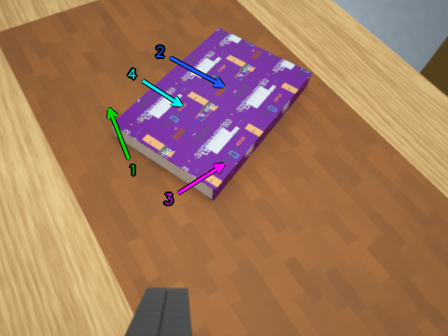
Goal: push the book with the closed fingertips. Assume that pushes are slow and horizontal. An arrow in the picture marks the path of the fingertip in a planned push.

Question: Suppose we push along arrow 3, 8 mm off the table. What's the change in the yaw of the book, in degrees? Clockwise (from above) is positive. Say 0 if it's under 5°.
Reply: -15
